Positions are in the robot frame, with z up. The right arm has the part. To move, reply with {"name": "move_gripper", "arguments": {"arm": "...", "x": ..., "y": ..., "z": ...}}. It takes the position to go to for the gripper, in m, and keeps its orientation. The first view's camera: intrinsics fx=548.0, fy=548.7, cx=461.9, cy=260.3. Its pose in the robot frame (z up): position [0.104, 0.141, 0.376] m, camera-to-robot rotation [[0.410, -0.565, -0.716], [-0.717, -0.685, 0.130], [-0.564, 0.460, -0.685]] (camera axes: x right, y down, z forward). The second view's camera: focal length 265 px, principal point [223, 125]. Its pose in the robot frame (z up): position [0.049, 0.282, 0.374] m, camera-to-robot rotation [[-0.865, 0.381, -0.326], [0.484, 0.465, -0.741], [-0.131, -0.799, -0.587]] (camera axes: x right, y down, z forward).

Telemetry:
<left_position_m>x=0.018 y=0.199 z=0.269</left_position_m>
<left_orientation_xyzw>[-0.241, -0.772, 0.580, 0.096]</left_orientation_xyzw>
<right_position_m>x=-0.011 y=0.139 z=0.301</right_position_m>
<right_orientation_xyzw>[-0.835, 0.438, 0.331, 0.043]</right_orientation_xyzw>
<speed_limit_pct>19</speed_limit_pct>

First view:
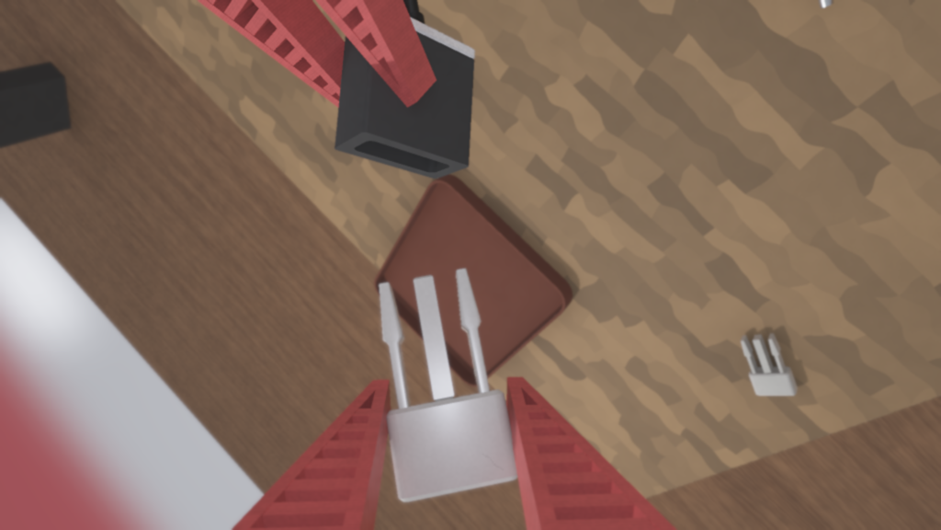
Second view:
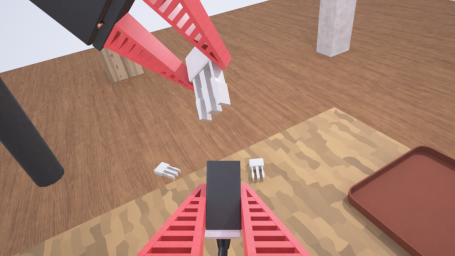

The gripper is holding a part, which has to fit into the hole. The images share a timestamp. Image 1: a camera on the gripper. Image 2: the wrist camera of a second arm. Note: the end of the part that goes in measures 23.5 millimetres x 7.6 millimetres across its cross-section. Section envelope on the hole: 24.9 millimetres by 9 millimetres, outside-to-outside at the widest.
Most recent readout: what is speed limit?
19%
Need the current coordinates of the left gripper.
x=0.018 y=0.199 z=0.269
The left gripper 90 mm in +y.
{"name": "move_gripper", "arguments": {"arm": "left", "x": 0.018, "y": 0.289, "z": 0.269}}
